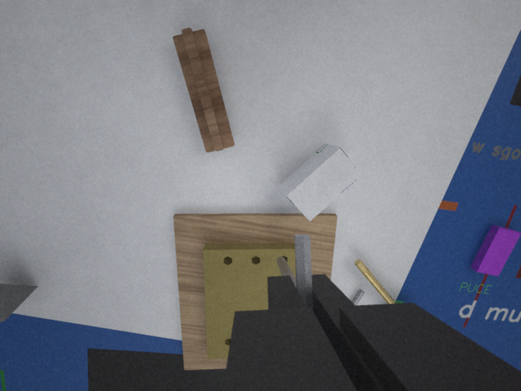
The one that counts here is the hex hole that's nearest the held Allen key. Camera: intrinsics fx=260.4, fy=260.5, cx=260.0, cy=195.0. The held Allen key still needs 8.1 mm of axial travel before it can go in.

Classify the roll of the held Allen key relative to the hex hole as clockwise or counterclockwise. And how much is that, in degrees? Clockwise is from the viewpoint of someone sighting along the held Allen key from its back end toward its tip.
Hard to tell from this view: somewhere between 3 degrees clockwise and 28 degrees counterclockwise. A closer look or another angle would help.

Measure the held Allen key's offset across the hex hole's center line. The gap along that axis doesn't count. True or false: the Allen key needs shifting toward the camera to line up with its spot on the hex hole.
False

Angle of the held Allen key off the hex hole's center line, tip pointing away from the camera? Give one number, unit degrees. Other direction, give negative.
16

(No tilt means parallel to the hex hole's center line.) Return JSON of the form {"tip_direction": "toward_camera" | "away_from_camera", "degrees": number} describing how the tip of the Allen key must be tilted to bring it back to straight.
{"tip_direction": "toward_camera", "degrees": 16}
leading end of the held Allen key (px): [280, 260]
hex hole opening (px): [283, 259]
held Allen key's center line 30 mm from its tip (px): [286, 272]
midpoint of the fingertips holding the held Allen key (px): [296, 295]
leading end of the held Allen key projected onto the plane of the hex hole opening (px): [279, 254]
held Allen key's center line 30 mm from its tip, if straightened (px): [288, 287]
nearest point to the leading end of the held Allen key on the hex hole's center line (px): [285, 265]
